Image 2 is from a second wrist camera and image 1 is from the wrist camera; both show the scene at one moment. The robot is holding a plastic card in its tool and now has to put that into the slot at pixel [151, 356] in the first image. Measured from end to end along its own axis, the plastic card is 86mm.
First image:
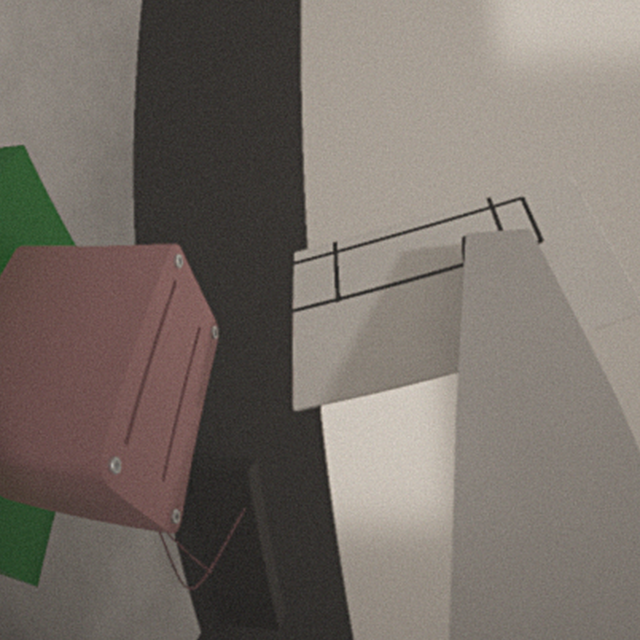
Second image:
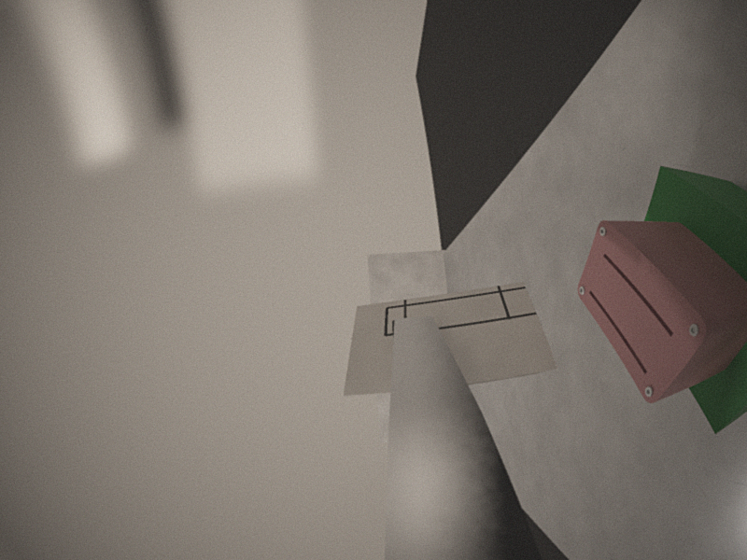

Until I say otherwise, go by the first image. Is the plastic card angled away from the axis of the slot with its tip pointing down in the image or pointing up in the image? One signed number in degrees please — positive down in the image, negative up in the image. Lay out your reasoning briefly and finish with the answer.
Tip at (293, 323)
50 mm back along its center line: (473, 275)
If it were straight, that would be at (480, 314)
The difference has a component of 38.3 px up in the image
At about 3.79 px/mm, that's 38.3 / 3.79 = 10.1 mm
Its back end leans asin(10.1 / 50) = 12° that way, so its tip points down in the image
=> 12
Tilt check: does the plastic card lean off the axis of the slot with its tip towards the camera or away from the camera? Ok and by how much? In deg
away, 5°
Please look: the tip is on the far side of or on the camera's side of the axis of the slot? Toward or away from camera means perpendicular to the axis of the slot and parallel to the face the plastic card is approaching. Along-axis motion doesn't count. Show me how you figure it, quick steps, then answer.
The first image: tip at (293, 323), slot at (151, 356)
The second image: tip at (539, 320), slot at (616, 328)
Let g be the gap along the axis, d the offset away from the first image's camera, and s the offset downward in the first image
s ≈ -9.3 mm
In the first image it looks 38.1 mm out along the axis: 0.88 g + 0.48 d + 0.02 s = 38.1
In the second image it looks -9.5 mm across the axis (down is positive): -0.96 d + 0.27 s = -9.5
Solving: g = 39.5 mm, d = 7.3 mm
=> far side
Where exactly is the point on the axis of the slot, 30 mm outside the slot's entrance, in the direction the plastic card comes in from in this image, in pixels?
(252, 359)
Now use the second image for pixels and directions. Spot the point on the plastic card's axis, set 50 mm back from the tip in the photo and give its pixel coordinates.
(429, 337)
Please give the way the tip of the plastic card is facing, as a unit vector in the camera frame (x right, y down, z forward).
[0.97, -0.15, -0.19]
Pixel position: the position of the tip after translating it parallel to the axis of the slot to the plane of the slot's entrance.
(605, 311)
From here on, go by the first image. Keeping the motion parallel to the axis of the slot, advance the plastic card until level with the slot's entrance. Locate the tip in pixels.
(162, 323)
